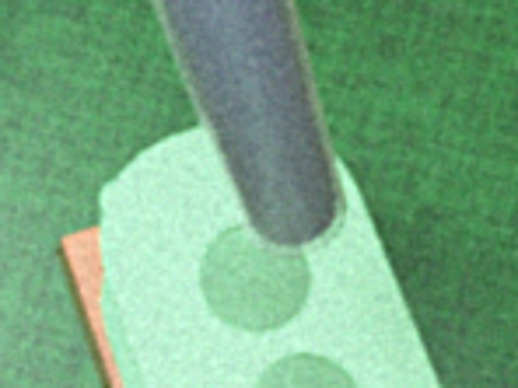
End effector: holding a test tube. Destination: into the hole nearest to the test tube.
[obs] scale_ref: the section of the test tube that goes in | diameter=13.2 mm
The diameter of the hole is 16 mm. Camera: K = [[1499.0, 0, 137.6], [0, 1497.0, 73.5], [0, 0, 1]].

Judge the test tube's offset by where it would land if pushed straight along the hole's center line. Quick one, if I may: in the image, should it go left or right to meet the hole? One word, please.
left

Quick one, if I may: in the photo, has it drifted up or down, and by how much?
Up, 1.1 mm

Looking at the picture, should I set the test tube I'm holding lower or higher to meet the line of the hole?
lower

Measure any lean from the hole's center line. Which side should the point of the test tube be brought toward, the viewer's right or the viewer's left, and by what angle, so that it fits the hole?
The viewer's left, 15°

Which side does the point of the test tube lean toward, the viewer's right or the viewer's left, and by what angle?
The viewer's right, 15°

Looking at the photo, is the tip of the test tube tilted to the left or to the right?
To the right.

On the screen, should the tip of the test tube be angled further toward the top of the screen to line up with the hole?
Yes

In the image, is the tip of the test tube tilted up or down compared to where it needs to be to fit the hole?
down
